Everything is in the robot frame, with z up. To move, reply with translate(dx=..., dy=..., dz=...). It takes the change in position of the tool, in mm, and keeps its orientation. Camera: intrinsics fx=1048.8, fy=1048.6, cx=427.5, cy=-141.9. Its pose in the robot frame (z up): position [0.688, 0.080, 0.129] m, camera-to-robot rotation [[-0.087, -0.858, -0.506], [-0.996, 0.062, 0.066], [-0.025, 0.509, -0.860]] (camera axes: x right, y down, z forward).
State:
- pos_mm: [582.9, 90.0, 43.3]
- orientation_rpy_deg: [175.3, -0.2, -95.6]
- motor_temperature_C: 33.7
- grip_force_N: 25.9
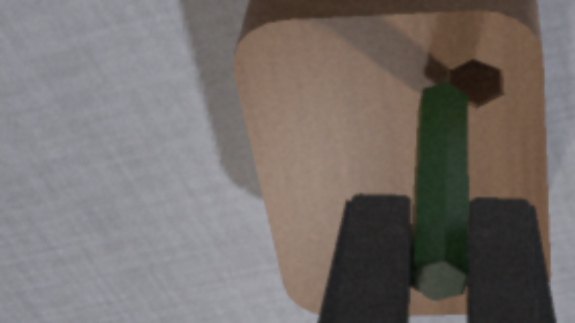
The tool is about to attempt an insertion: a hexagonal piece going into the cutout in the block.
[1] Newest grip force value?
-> 25.9 N
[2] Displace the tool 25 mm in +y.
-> translate(dx=0.0, dy=25.0, dz=0.0)
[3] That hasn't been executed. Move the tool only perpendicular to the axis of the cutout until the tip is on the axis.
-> translate(dx=0.6, dy=-4.6, dz=0.0)
